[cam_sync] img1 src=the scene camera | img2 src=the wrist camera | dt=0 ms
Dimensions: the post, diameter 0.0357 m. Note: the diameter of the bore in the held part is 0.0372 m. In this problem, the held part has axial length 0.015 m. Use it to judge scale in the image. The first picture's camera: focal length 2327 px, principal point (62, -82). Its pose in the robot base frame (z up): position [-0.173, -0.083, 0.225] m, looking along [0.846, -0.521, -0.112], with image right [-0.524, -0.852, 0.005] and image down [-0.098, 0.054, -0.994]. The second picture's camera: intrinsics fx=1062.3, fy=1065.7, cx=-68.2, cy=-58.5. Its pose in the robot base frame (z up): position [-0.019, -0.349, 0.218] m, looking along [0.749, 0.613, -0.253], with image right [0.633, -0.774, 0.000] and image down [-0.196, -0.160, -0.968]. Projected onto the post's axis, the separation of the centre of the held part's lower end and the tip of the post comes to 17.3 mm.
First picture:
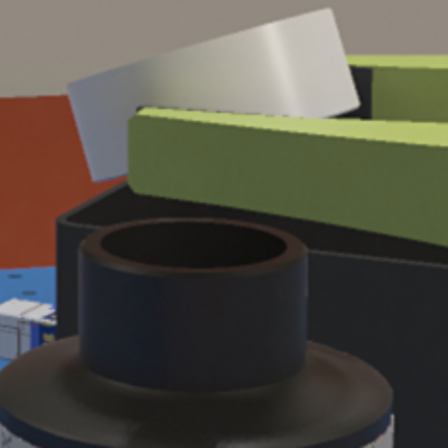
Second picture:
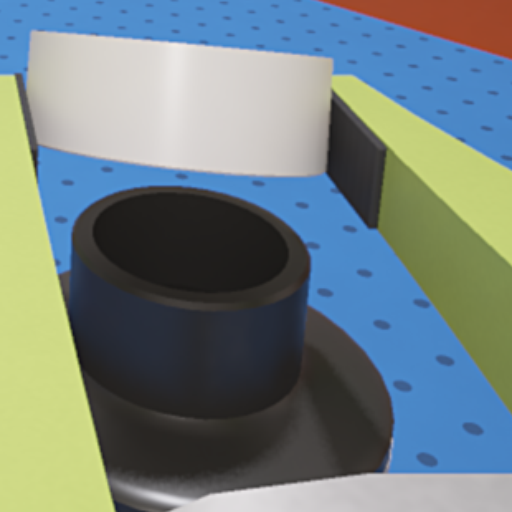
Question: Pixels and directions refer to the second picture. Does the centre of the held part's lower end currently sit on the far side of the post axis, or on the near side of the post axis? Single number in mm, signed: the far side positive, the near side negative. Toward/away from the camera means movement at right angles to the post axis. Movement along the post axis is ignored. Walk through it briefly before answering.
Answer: The second picture: bottom at (169, 152), post at (188, 238)
The first picture: bottom at (226, 144), post at (193, 244)
Let g be the gap along the axis, d the offset away from the second picture's camera, and s the offset to the right in the second picture
s ≈ -3.6 mm
In the second picture it looks 11.3 mm out along the axis: 0.87 g + 0.49 d + 0.01 s = 11.3
In the first picture it looks 4.8 mm across the axis (right is positive): -0.86 d + 0.5 s = 4.8
Solving: g = 17.4 mm, d = -7.7 mm
Answer: -7.7

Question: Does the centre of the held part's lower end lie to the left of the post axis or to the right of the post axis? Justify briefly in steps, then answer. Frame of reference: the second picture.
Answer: Bottom at (169, 152), post at (188, 238)
Gap along the axis ≈ 17.3 mm
Pushed straight on, it lands at (162, 261)
Its miss has a component of 24.7 px left
Scale that way ≈ 6.88 px/mm
Offset = 24.7 / 6.88 = 3.6 mm
Answer: left

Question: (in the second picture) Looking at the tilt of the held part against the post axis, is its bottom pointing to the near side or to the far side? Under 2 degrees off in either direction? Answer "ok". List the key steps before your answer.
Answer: If it were straight, the held part would be seen about 65° from end-on
It's seen about 85° from end-on
Its tail end leans 85 - 65 = 20° to the far side, so its bottom points to the near side
Answer: near side

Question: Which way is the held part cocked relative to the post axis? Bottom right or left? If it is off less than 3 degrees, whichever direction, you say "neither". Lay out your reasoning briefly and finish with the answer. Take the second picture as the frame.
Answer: Bottom at (169, 152)
10 mm back along its center line: (174, 82)
If it were straight, that would be at (173, 87)
The difference has a component of 0.6 px right
At about 7.23 px/mm, that's 0.6 / 7.23 = 0.1 mm
Its tail end leans asin(0.1 / 10) = 1° that way, so its bottom points left
Answer: neither
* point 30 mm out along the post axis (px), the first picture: (195, 54)
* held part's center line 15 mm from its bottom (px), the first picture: (198, 49)
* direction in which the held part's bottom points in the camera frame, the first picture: [0.27, 0.96, -0.09]
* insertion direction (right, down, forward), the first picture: [-0.01, 0.99, 0.11]
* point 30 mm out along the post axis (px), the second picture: (201, 53)
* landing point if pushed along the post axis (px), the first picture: (224, 256)

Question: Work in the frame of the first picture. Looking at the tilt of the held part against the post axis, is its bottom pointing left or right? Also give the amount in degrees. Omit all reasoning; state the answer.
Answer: right, 17 degrees
